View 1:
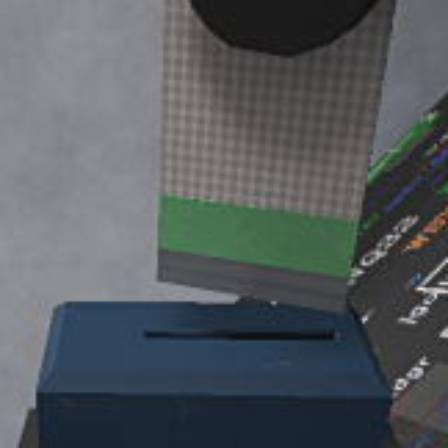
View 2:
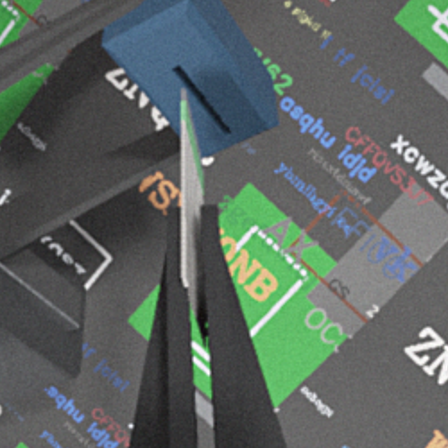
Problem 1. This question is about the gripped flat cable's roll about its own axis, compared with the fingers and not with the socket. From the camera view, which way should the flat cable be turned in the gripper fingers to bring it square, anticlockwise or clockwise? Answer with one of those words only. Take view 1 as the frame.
clockwise
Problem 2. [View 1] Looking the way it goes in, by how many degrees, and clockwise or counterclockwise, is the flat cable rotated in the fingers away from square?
It's rotated 8° counterclockwise away from square.
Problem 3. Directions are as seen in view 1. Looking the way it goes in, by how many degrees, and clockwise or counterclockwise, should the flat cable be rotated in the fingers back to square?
It should be rotated 8° clockwise back to square.
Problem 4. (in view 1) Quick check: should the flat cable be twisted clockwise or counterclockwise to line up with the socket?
counterclockwise
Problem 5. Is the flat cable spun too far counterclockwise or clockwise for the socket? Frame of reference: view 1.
Clockwise
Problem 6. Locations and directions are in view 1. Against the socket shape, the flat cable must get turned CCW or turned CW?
CCW
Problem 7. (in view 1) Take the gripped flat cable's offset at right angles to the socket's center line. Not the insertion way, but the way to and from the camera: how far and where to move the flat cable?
3 mm farther from the camera
